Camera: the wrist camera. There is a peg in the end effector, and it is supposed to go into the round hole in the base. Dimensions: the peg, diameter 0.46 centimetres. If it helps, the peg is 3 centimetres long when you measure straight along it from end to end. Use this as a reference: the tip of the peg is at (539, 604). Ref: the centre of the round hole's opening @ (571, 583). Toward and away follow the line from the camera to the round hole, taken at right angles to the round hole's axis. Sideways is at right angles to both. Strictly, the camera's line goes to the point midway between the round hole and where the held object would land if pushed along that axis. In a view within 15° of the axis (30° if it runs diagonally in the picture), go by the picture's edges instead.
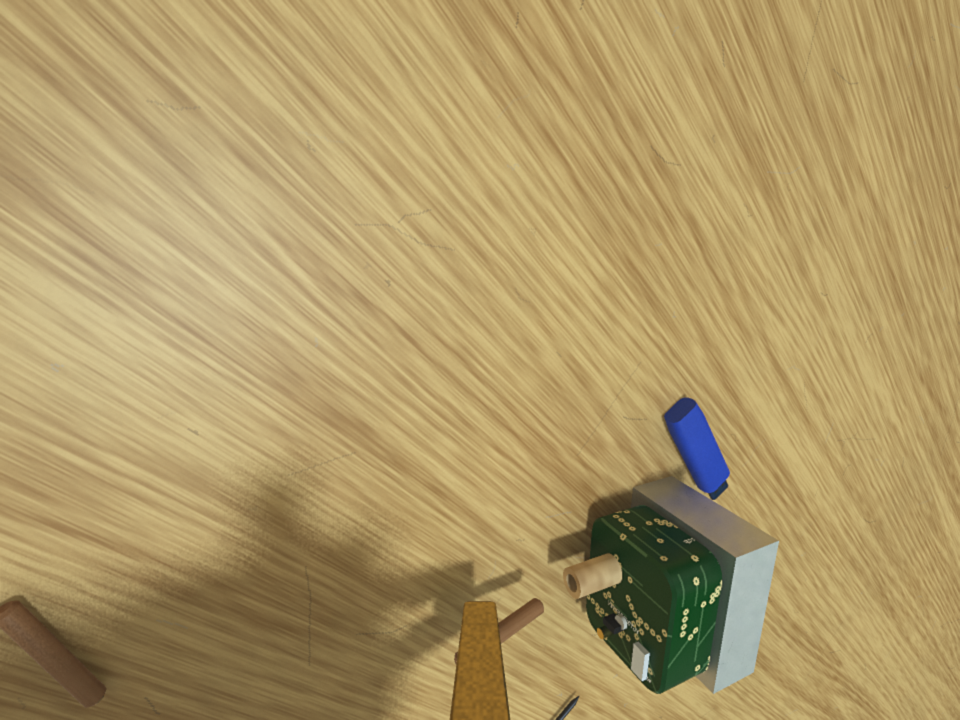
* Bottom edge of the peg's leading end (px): (542, 609)
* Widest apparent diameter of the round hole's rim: 19 px
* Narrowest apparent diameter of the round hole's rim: 8 px
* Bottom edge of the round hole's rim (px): (575, 592)
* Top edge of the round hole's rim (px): (568, 574)
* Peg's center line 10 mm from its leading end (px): (514, 622)
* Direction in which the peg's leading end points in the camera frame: [0.76, -0.23, 0.60]
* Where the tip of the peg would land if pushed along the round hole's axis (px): (568, 593)

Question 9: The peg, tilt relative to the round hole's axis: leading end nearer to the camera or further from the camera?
Further

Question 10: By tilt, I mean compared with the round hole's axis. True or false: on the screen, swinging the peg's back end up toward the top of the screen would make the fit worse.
False

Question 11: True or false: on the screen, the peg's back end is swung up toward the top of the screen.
False

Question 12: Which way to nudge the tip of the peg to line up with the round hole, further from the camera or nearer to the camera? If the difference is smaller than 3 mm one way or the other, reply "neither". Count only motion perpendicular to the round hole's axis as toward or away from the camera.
Nearer

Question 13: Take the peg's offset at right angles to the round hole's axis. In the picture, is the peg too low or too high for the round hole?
It's too low in the picture.
